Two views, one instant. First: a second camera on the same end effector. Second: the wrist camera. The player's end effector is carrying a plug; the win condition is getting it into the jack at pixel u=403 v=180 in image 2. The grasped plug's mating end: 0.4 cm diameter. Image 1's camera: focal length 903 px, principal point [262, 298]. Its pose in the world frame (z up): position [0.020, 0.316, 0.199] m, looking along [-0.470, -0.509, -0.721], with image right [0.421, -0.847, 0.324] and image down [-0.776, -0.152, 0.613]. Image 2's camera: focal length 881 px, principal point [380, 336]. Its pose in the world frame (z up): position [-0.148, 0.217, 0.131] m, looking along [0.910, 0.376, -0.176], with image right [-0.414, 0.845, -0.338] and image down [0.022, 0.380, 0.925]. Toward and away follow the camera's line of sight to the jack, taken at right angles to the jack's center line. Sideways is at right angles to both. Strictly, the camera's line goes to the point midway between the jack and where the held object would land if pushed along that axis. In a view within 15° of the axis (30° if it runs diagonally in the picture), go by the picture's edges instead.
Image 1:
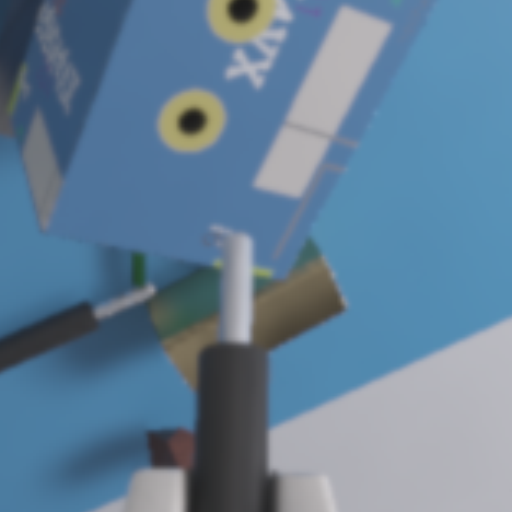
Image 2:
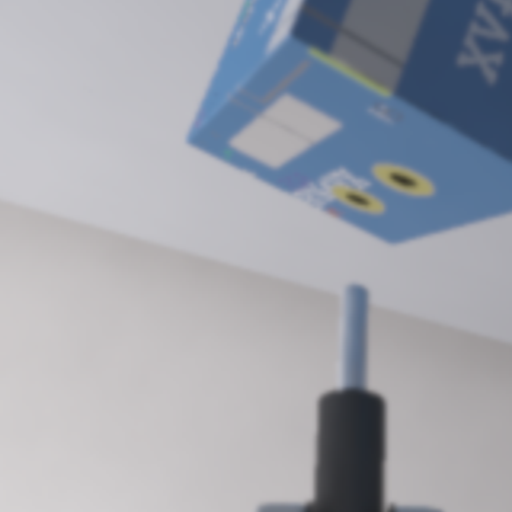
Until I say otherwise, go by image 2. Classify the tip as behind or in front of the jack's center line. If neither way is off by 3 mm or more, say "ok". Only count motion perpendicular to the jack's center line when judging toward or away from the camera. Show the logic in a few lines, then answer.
Image 2: tip at [355, 288], jack at [403, 180]
Image 1: tip at [236, 238], jack at [192, 121]
Let g be the gap along the axis, d the offset away from image 2's camera, and s the offset to the right in image 2
s ≈ -1.1 mm
In image 2 it looks 16.6 mm out along the axis: 0.94 g + 0.34 d = 16.6
In image 1 it looks 16.4 mm out along the axis: 0.53 g - 0.74 d - 0.42 s = 16.4
Solving: g = 20.2 mm, d = -7.1 mm
Answer: In front
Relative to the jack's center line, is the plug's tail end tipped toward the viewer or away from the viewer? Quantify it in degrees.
22 degrees toward
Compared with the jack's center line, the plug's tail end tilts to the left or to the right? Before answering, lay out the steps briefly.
Tip at [355, 288]
30 mm back along its center line: [349, 489]
If it were straight, that would be at [279, 490]
The difference has a component of 63.0 px to the right
At about 7.66 px/mm, that's 63.0 / 7.66 = 8.2 mm
Its tail end leans asin(8.2 / 30) = 16° that way, so its tip points to the left
Answer: Right
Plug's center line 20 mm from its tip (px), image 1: [233, 371]
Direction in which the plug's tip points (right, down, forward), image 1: [0.01, -0.86, 0.50]
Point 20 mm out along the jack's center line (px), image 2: [359, 299]
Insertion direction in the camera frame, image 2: [0.34, -0.92, 0.18]
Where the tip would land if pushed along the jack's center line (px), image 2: [402, 161]
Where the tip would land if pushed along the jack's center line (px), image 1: [196, 163]
